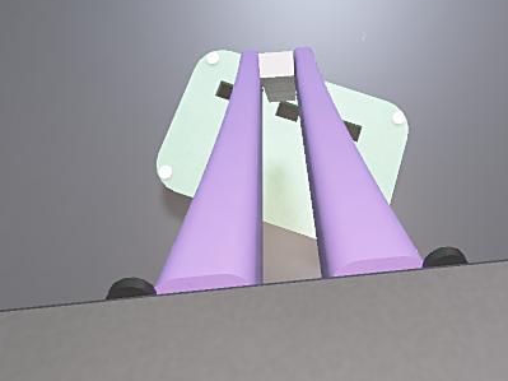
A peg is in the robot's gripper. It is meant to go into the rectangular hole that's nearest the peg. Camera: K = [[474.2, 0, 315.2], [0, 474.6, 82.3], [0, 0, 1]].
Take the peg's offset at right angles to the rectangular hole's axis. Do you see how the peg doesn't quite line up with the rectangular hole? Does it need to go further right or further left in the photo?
It needs to go further right.
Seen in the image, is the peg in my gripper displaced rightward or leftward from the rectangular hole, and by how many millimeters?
Leftward, 2.1 mm
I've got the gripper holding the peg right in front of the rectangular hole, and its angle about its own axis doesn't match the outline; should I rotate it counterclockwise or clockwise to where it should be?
Rotate it 23° clockwise.
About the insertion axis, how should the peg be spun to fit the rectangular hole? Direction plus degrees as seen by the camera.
CW 23°
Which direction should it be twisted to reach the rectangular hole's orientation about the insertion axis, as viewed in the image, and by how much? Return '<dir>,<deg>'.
clockwise,23
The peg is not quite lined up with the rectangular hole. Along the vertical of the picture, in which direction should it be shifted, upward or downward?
Upward
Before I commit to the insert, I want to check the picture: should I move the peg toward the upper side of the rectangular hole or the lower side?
Move it toward the upper side in the picture.
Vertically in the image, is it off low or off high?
Low
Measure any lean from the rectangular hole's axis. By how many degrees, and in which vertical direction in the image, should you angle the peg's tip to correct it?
4° down
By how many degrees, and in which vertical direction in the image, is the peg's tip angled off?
4° up
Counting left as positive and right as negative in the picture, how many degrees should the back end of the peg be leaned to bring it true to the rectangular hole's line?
-2°
